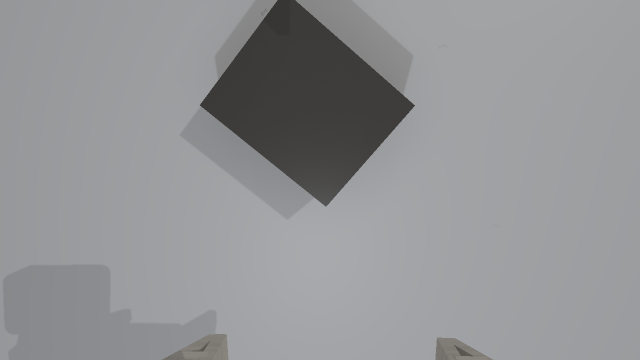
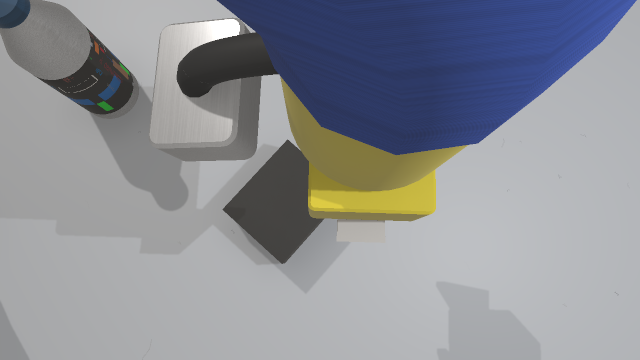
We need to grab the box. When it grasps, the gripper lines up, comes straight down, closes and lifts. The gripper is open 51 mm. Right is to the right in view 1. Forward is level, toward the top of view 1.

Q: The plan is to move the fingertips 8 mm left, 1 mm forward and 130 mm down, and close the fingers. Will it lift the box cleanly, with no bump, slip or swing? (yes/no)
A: no

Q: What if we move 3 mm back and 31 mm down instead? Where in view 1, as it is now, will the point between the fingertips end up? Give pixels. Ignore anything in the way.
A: [331, 296]

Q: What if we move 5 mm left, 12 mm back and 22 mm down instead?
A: [315, 337]
